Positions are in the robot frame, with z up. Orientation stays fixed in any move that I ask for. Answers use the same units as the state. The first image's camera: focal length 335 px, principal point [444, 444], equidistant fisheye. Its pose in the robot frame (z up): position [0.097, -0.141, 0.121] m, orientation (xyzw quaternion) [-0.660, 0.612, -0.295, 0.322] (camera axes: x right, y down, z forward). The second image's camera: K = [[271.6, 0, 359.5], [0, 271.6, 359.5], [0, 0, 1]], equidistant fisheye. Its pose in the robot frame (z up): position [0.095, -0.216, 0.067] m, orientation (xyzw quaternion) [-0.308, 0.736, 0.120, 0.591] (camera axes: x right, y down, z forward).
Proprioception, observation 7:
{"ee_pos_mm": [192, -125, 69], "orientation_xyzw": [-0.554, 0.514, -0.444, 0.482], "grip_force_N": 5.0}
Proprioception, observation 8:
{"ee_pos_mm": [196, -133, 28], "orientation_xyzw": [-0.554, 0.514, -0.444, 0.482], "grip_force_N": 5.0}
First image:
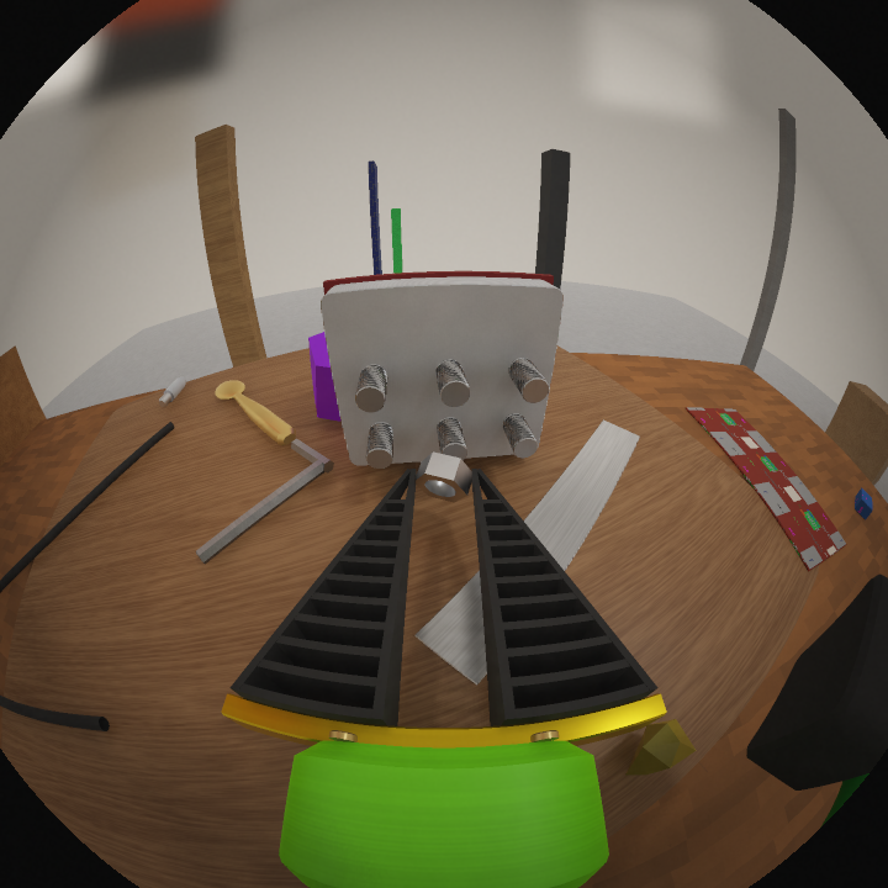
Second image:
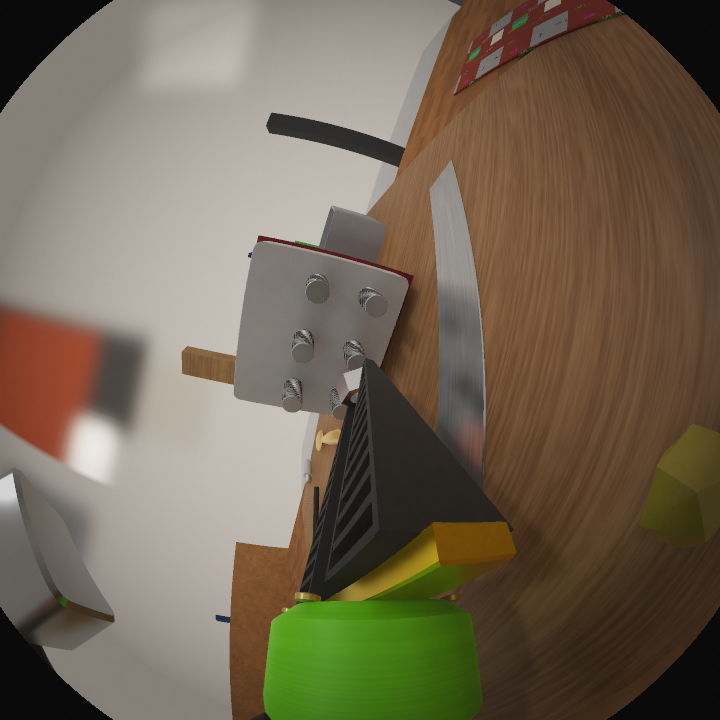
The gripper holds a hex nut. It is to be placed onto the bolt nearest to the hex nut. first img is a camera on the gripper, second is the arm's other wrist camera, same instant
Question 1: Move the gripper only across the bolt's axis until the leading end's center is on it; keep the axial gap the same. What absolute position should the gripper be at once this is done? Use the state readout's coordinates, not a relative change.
[197, -137, 27]
